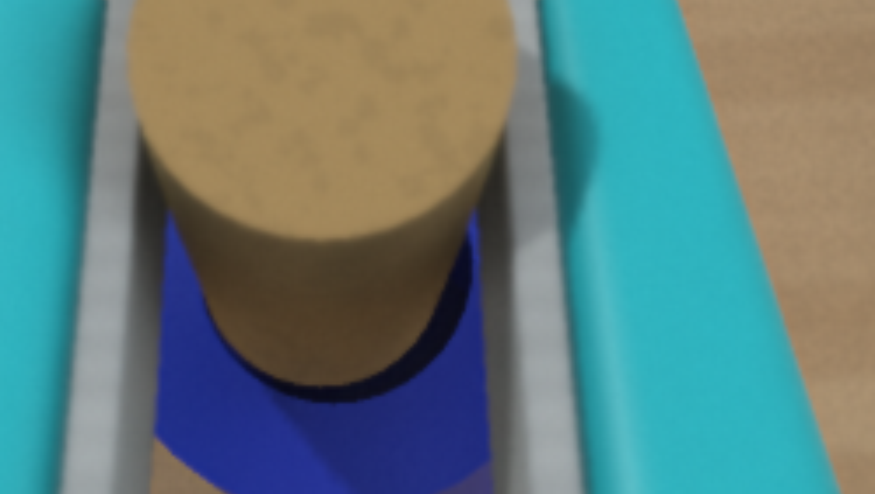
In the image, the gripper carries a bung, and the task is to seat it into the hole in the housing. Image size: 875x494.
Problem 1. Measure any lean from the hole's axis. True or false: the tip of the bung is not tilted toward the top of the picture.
True
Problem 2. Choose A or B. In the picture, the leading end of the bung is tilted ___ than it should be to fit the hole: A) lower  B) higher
A
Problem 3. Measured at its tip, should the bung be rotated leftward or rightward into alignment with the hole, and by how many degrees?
Rightward, 5.5°
